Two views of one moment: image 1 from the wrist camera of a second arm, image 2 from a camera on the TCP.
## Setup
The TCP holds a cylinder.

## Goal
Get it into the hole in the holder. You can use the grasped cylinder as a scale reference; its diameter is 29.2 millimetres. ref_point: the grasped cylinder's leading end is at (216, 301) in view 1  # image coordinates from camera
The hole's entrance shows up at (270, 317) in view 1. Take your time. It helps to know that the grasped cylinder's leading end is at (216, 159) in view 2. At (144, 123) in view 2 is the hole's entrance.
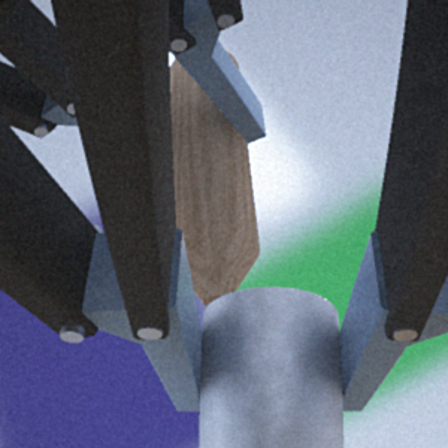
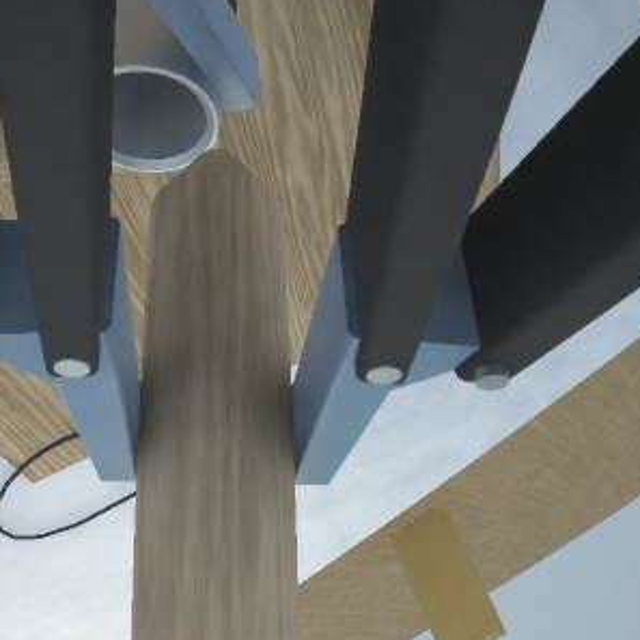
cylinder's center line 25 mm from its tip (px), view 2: (216, 239)

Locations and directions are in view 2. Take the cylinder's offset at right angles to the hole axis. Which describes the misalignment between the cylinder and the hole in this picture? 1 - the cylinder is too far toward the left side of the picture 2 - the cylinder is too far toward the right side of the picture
2
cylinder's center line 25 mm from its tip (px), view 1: (212, 234)
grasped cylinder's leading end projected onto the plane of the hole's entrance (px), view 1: (215, 331)
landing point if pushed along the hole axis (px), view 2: (220, 132)

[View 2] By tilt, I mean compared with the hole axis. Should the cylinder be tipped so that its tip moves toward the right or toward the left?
Its tip should move toward the right.
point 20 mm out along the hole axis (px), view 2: (131, 179)
